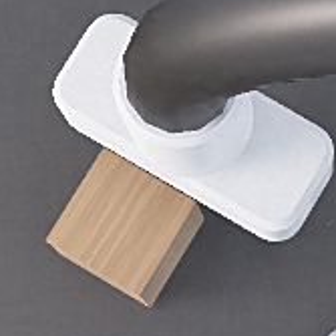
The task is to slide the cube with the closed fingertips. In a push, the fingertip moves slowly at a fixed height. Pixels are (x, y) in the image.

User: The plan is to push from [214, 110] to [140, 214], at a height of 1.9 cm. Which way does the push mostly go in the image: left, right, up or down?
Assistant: down

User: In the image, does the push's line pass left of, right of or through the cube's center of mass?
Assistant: Through it

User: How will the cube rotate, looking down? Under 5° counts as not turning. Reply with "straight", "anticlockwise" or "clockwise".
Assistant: straight
